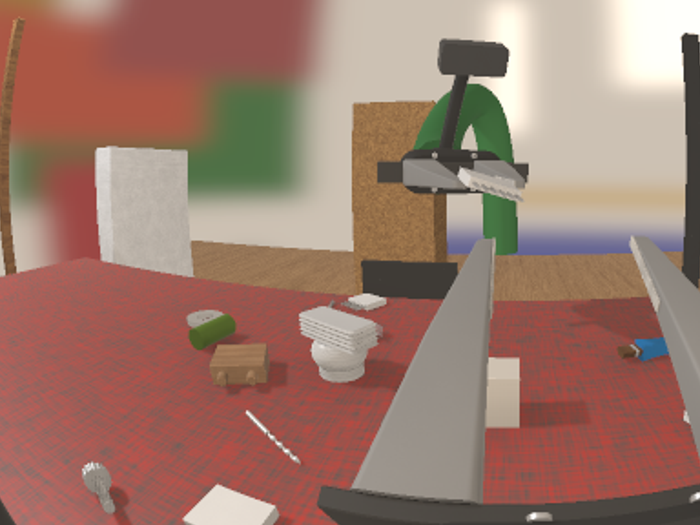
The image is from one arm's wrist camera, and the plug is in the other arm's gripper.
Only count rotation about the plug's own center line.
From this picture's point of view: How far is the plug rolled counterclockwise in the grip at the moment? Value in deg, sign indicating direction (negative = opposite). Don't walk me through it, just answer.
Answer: -17
